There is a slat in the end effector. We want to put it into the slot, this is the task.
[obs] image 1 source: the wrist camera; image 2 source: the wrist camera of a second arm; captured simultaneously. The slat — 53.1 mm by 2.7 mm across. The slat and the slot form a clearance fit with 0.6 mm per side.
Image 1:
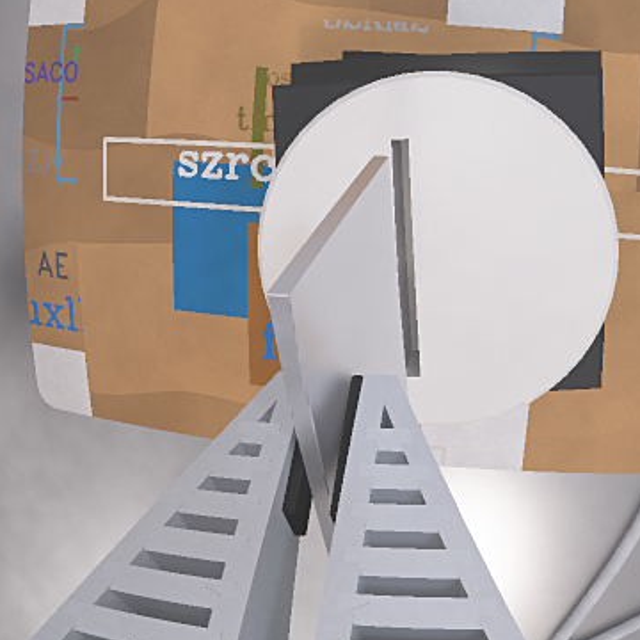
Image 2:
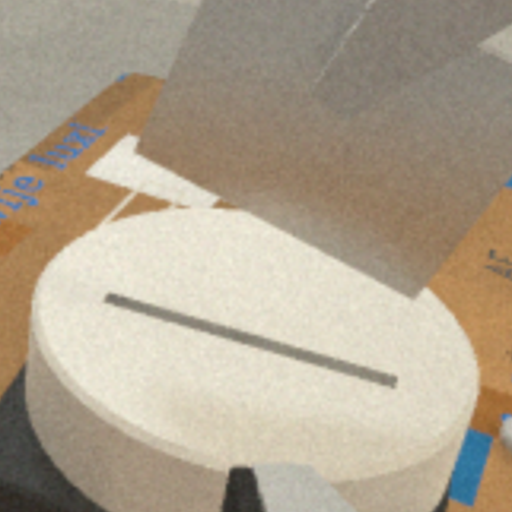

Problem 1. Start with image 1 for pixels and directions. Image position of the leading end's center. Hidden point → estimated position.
[392, 294]
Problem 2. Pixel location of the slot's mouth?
[405, 262]
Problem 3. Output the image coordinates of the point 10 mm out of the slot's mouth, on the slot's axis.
[400, 272]
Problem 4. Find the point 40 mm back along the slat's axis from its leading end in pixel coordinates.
[327, 444]
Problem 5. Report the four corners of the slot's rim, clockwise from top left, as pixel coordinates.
[391, 139], [408, 138], [420, 376], [404, 377]
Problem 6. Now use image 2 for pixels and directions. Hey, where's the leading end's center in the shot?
[271, 220]
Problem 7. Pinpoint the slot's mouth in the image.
[244, 337]
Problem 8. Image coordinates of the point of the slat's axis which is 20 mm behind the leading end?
[322, 136]
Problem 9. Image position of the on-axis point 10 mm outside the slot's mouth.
[253, 294]
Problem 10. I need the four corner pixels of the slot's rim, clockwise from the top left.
[108, 291], [397, 376], [395, 389], [101, 302]
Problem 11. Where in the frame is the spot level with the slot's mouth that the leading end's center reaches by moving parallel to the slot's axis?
[247, 337]
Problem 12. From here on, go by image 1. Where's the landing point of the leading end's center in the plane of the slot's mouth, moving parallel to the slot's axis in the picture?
[407, 264]
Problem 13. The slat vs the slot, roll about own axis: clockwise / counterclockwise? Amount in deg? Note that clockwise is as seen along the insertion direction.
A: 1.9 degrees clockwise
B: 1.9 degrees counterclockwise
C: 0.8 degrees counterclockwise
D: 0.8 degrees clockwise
A
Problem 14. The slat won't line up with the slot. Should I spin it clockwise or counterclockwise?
Spin it 1.9° counterclockwise.
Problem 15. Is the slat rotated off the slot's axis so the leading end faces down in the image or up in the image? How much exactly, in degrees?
Up, 15.7 degrees
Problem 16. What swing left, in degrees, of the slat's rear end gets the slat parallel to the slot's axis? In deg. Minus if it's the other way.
-6.4
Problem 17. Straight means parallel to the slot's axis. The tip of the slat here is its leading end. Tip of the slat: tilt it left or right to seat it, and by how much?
Left by 6.4°
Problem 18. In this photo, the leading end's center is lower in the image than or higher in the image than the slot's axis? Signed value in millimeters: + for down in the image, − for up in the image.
0.4
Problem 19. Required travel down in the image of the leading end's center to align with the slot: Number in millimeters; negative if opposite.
-0.4
